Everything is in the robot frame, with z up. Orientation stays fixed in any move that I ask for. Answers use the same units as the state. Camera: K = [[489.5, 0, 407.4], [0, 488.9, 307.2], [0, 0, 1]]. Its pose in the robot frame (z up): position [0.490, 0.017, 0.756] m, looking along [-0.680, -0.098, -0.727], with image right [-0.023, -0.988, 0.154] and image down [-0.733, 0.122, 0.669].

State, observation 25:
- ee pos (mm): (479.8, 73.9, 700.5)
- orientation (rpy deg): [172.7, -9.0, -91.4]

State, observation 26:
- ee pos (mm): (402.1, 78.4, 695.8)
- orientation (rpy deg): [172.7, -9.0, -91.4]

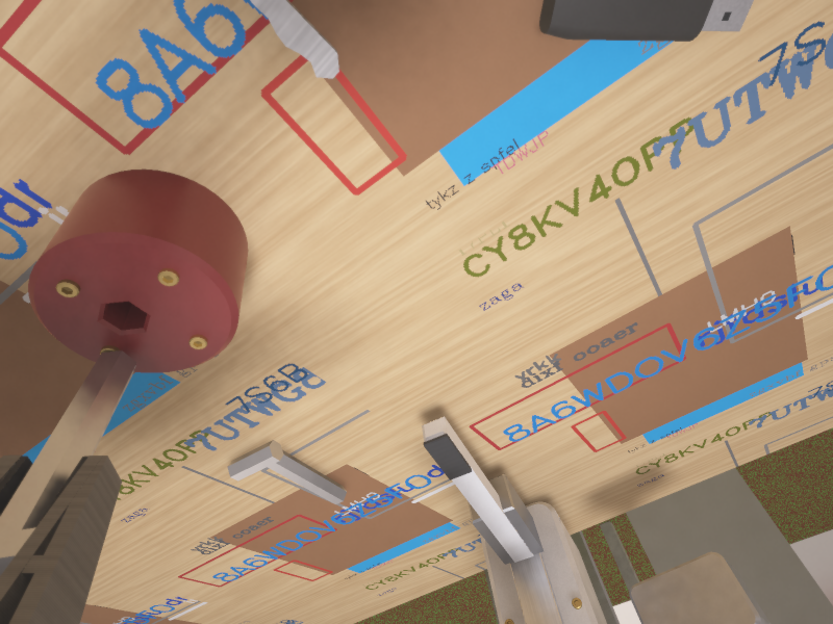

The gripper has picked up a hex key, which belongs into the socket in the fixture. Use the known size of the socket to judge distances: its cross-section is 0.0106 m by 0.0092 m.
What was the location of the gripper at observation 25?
(479.8, 73.9, 700.5)
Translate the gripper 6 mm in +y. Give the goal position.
(402.1, 84.4, 695.8)
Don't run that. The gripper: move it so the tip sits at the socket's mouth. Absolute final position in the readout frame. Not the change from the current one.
(414.9, 72.4, 693.3)
